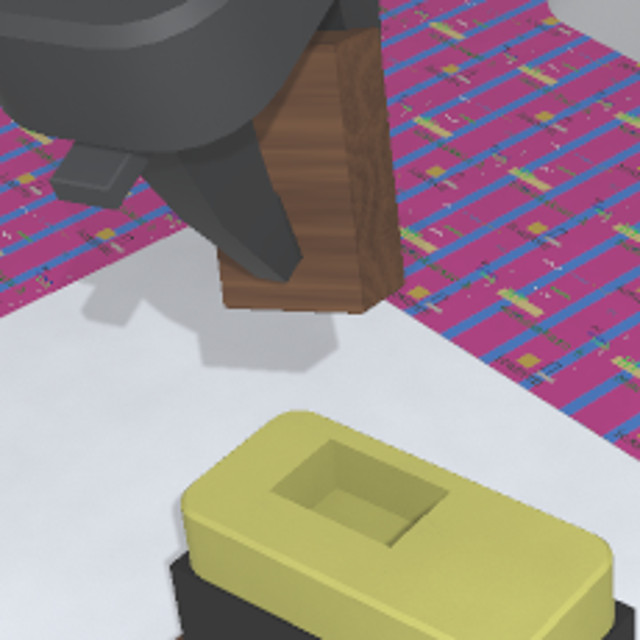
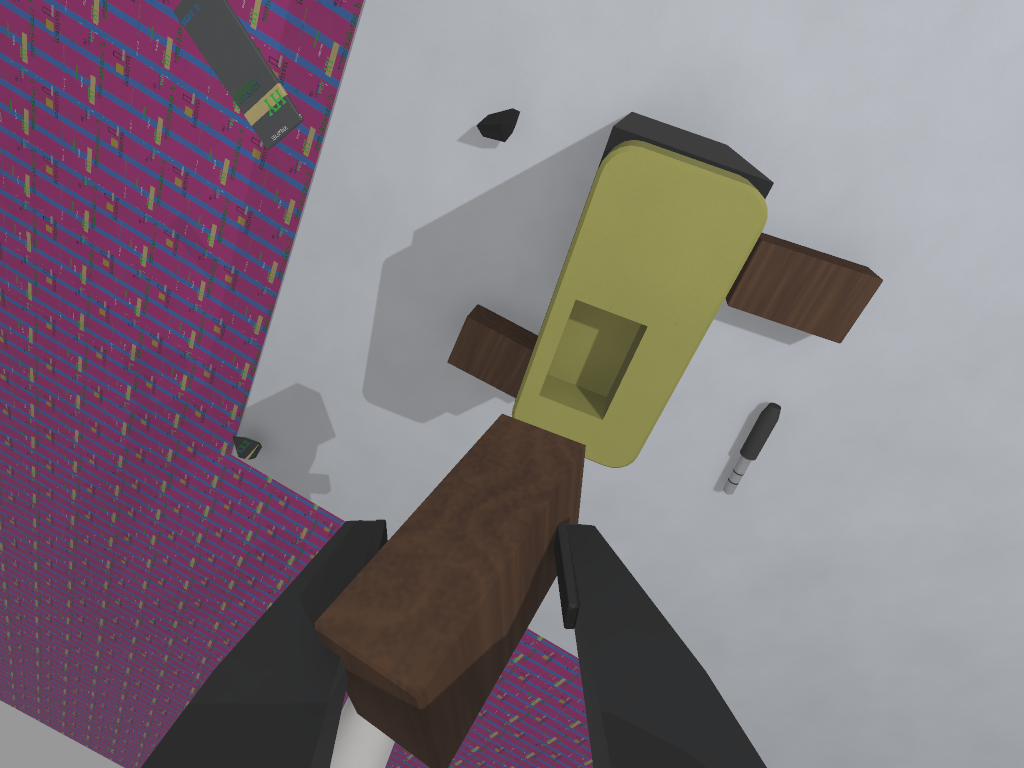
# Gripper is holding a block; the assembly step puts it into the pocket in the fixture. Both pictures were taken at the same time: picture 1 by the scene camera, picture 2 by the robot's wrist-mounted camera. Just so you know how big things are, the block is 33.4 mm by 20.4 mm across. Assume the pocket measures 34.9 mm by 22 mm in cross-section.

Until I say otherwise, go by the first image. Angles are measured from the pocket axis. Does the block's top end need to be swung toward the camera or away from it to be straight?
The top end needs to be swung toward the camera.

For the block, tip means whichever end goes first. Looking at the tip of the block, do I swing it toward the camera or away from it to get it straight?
Away

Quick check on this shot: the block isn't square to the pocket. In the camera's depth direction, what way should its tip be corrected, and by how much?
Away from the camera, 19°

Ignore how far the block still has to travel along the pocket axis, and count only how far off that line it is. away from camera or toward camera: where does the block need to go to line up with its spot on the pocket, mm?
toward camera, 8.3 mm

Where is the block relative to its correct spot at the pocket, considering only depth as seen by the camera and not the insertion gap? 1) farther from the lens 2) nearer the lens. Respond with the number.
1

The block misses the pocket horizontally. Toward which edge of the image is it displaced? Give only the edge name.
left
